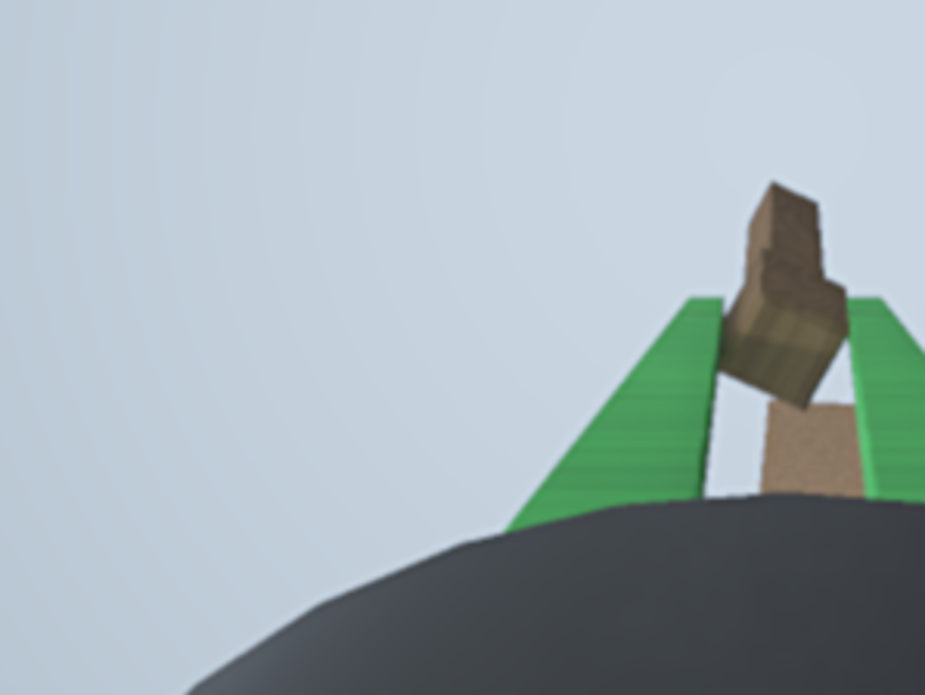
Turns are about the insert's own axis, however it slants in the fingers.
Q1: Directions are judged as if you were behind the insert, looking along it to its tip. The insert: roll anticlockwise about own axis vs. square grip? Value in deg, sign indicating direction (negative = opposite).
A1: -27

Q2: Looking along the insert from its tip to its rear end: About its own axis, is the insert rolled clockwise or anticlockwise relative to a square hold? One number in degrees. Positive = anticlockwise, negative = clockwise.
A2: 27

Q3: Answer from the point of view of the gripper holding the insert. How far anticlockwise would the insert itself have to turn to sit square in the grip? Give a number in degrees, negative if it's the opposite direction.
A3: 27

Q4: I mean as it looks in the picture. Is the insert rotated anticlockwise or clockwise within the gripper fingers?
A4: clockwise
